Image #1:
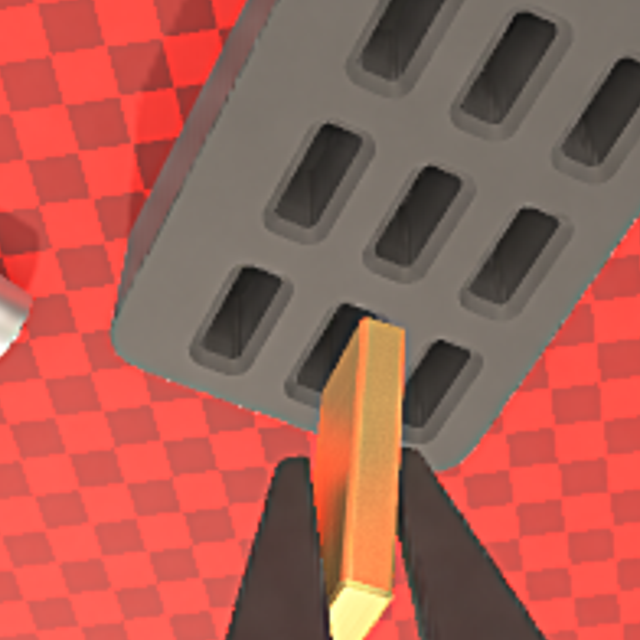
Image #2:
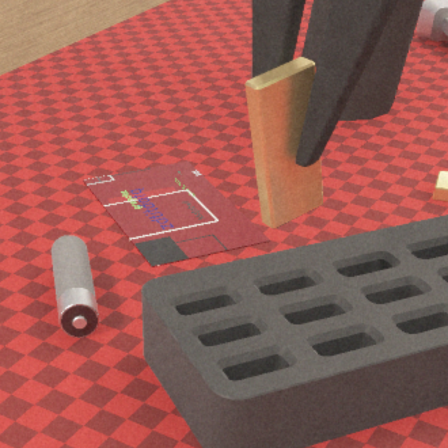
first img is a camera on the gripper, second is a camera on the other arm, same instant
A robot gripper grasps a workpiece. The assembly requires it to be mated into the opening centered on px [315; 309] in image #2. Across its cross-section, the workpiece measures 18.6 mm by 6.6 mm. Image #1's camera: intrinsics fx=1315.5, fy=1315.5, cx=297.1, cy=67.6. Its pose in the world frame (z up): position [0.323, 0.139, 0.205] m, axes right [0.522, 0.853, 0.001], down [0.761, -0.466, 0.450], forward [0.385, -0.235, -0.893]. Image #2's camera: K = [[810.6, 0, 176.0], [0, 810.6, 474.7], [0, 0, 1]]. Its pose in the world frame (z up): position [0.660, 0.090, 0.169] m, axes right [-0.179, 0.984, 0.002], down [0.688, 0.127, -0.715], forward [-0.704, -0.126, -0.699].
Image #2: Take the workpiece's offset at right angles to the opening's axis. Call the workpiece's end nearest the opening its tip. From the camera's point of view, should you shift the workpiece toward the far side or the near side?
The near side
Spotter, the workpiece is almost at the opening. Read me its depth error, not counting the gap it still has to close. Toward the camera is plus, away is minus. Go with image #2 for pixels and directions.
-2.5 mm
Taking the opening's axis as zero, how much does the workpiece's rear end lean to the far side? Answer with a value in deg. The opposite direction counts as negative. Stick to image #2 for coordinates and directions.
-5
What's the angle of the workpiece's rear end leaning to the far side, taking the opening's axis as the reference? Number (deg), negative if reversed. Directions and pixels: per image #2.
-5
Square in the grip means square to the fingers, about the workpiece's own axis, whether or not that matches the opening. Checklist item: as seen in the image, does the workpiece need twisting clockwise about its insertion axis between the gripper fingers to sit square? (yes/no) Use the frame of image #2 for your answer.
No
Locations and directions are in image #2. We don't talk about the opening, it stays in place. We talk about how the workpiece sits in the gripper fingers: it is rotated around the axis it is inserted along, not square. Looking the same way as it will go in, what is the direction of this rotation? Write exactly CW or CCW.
CW
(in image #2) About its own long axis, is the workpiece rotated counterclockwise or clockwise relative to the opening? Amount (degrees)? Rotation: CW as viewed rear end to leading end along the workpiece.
7 degrees counterclockwise
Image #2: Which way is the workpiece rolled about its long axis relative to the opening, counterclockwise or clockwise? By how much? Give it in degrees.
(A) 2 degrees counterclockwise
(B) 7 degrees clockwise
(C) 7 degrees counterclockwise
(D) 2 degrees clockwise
C
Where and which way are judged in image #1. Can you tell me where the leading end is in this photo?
[363, 361]
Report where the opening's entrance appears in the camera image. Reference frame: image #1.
[418, 224]
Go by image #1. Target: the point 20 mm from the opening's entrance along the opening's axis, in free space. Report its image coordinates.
[429, 299]
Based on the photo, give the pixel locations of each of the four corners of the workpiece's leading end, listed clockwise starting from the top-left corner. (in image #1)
[366, 317], [402, 328], [360, 402], [325, 392]
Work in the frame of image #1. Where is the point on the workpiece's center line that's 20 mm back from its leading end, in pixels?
[353, 479]
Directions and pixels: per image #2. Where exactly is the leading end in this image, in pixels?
[292, 213]
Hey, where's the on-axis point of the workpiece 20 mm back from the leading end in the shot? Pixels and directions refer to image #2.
[286, 149]
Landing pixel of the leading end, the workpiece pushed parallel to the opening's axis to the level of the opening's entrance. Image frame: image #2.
[283, 301]
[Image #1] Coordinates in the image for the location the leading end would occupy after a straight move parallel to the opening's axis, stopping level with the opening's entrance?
[354, 241]
